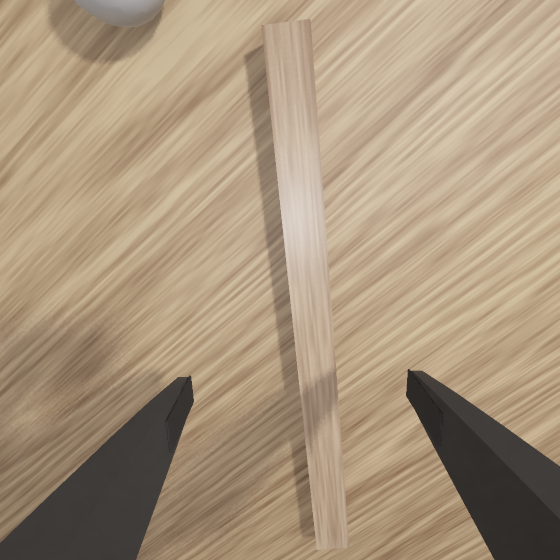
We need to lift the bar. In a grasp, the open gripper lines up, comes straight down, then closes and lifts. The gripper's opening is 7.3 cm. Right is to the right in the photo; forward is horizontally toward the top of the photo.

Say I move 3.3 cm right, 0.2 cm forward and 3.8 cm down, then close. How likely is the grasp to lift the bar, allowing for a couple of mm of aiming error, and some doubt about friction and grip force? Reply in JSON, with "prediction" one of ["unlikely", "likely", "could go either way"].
{"prediction": "likely"}

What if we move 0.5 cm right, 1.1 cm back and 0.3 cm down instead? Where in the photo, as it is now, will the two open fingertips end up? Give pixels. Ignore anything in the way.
(211, 410) and (415, 405)

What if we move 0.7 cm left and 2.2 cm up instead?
(145, 434) and (411, 427)

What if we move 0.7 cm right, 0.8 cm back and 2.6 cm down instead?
(226, 369) and (397, 364)

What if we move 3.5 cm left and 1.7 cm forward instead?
(83, 341) and (305, 334)
